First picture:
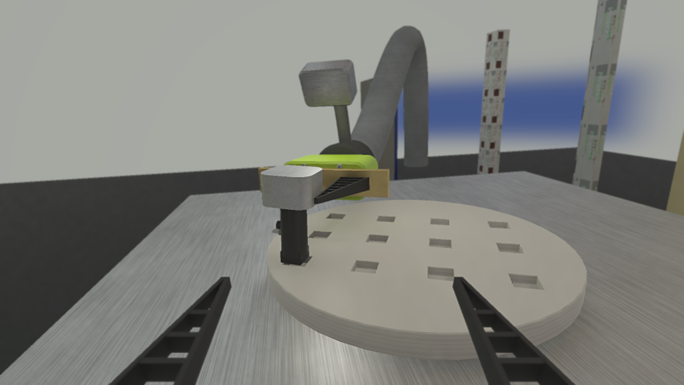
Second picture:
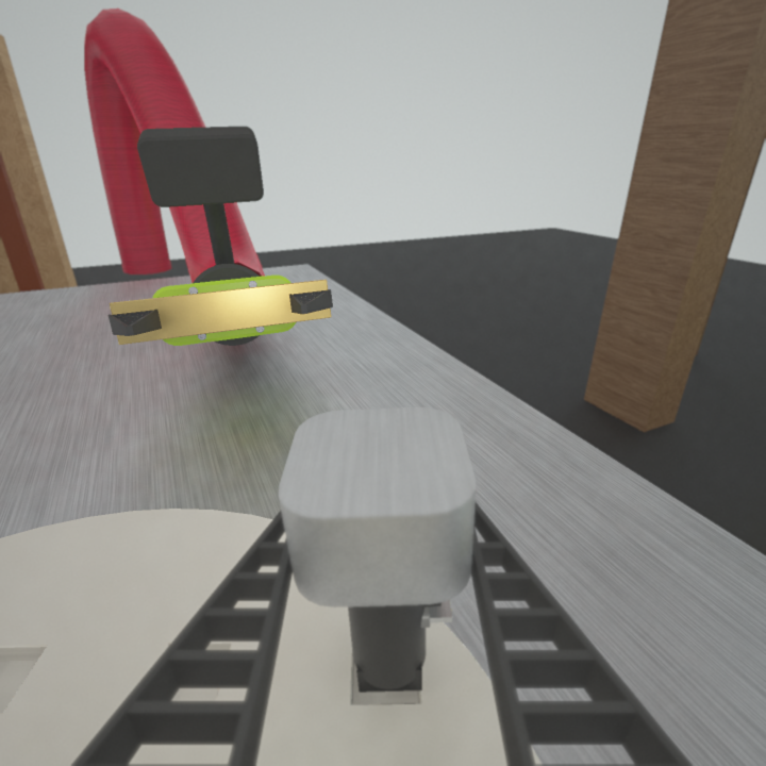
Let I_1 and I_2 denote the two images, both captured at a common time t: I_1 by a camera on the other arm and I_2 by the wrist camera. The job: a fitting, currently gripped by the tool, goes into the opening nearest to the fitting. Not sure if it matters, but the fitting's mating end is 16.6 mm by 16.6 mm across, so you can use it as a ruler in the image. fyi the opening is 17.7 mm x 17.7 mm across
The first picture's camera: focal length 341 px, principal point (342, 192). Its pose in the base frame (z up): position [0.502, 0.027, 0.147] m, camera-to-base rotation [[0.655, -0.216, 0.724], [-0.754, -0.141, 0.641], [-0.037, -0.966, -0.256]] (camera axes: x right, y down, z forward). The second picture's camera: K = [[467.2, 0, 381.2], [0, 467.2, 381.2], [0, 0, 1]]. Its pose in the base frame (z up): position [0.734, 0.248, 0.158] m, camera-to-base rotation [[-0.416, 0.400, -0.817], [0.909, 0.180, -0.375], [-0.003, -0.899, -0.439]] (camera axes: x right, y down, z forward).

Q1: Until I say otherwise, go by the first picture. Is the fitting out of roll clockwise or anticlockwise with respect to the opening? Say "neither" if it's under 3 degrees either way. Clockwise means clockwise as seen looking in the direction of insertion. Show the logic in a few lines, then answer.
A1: Across its tip, its midline runs from (285, 258) to (304, 261)
Matched to the opening, that would run from (285, 258) to (304, 260)
So it's rolled about 1° clockwise
Final answer: neither

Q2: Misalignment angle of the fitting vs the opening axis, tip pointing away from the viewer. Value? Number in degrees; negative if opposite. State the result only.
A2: 1

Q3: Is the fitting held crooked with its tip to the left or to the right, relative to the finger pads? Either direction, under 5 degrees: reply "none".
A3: none

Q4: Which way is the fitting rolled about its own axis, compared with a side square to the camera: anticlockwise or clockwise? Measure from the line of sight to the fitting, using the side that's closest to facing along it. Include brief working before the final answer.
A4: Across its tip, its midline runs from (285, 258) to (304, 261)
Square to the camera, that would run from (284, 260) to (305, 259)
So it's rolled about 25° clockwise
Final answer: clockwise

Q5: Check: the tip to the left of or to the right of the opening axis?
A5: left

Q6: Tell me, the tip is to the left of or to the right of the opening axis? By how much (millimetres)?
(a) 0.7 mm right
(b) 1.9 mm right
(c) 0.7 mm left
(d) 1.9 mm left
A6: d

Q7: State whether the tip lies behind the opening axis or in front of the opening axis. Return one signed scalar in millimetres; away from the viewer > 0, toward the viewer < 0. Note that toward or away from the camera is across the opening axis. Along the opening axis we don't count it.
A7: -0.6

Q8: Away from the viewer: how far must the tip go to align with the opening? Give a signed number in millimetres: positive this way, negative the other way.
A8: 0.6

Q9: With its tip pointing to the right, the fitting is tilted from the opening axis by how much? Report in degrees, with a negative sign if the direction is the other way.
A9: -2
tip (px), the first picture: (295, 259)
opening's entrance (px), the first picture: (297, 260)
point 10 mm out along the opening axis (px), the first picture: (296, 248)
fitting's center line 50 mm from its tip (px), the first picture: (293, 197)
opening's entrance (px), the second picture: (384, 669)
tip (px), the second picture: (390, 662)
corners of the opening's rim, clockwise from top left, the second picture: (353, 639), (414, 638), (419, 702), (351, 703)
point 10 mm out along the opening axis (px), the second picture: (384, 645)
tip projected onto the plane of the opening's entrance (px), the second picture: (390, 664)
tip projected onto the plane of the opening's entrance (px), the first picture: (295, 260)

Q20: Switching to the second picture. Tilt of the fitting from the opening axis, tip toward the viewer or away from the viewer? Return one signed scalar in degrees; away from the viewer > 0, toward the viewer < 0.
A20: 0

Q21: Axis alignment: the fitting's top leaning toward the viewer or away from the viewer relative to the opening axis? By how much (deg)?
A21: 0 degrees
